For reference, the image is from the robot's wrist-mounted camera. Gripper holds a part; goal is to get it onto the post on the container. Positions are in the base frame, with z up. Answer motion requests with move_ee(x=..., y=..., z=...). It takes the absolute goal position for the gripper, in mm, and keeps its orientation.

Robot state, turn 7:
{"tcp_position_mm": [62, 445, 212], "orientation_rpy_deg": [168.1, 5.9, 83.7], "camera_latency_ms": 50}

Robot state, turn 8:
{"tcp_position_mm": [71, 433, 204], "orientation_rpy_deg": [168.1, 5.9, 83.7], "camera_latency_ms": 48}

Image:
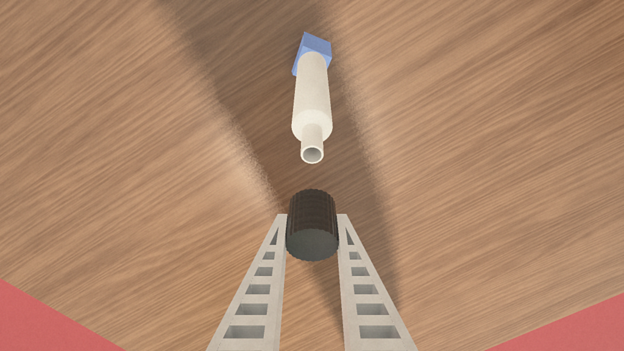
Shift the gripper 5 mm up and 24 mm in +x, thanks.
move_ee(x=95, y=433, z=209)
